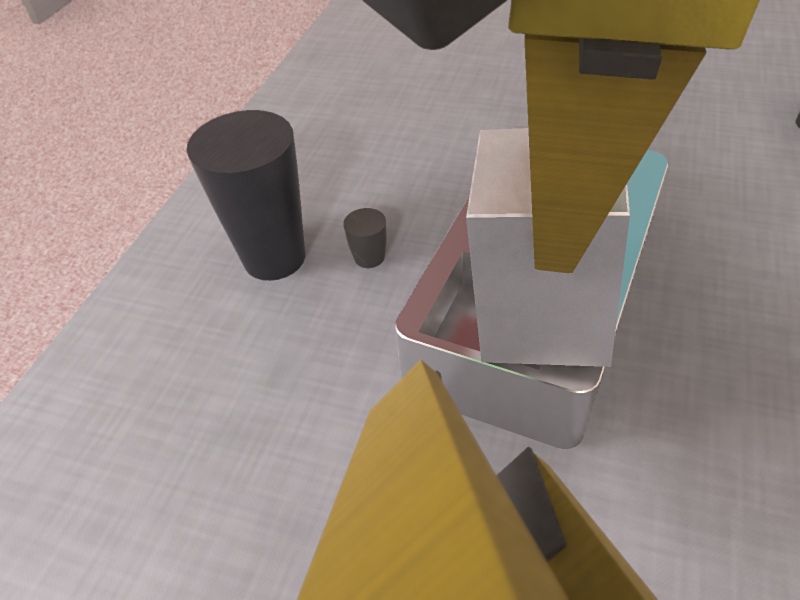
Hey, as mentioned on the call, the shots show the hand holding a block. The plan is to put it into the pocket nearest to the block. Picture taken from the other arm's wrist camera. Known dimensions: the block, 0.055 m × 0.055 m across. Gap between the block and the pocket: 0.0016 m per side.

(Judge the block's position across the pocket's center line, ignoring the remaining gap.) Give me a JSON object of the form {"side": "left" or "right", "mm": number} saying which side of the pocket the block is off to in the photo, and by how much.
{"side": "right", "mm": 22.9}
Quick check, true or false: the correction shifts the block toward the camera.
False
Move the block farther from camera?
Yes
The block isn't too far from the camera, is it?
No, it isn't.
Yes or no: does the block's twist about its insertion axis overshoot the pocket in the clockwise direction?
No
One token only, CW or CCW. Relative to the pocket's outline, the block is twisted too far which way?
CCW
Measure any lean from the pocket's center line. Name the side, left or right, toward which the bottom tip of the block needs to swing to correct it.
left
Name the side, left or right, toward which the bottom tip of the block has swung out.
right
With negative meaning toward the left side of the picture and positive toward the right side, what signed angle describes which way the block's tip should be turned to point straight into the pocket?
-6°
